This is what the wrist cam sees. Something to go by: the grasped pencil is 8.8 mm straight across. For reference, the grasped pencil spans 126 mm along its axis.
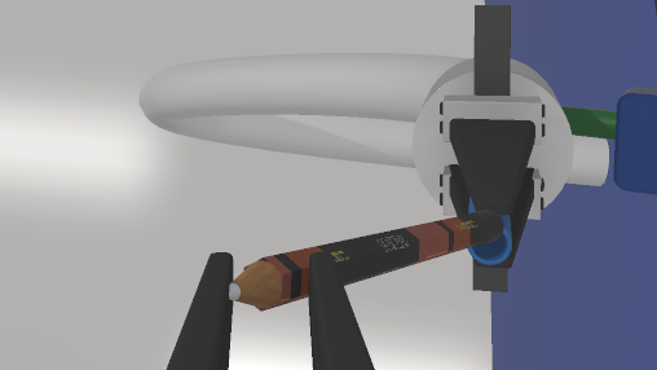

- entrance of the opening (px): [489, 243]
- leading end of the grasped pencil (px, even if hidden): [489, 225]
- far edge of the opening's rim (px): [489, 260]
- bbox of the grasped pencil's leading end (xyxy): [477, 213, 501, 238]
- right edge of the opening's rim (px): [507, 244]
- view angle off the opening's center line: 18 deg
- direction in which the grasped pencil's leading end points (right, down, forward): [0.52, 0.09, 0.85]
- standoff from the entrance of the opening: 4.1 mm
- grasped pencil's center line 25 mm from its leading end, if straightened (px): [489, 255]
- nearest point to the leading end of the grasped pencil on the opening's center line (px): [489, 248]
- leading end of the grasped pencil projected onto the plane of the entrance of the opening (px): [489, 221]

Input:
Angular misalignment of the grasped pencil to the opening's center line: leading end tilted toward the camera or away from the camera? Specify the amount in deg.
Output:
away, 12 deg

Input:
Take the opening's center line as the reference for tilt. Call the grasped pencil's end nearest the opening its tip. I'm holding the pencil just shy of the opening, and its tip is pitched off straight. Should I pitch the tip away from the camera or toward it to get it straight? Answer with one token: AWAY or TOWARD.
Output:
TOWARD

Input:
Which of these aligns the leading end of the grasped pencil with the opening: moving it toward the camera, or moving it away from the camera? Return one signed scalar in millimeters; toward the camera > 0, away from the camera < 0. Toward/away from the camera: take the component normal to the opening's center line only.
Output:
-6.6

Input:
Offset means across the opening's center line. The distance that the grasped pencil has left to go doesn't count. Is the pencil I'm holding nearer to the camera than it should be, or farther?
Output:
It's nearer than it should be.

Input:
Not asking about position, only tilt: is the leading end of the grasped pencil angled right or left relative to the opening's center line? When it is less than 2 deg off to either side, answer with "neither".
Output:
right

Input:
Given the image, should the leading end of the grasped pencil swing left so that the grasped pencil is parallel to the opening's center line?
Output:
yes
